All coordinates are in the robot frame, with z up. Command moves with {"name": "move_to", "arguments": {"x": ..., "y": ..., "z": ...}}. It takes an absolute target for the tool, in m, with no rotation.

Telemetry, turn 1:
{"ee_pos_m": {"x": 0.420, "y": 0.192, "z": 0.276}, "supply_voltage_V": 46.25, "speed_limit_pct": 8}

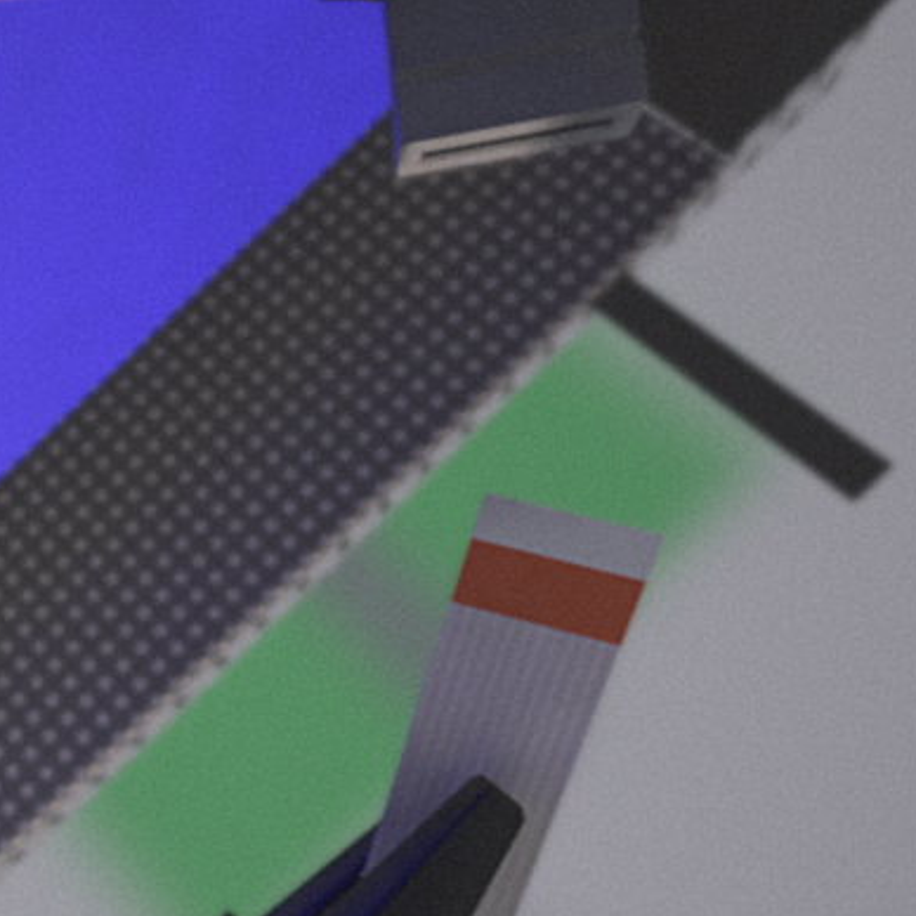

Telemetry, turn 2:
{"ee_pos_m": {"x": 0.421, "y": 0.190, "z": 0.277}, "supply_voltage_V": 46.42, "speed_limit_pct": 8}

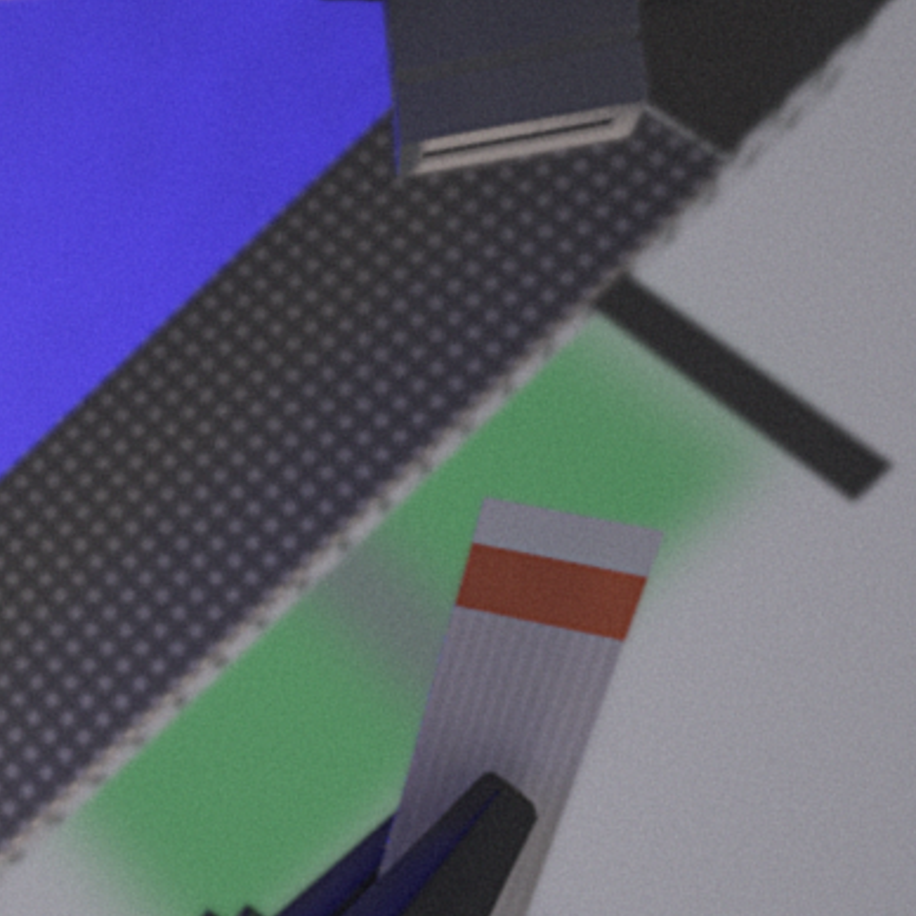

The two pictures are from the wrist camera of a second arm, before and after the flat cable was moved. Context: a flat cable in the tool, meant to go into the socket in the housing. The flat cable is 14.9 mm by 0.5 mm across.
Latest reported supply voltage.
46.42 V
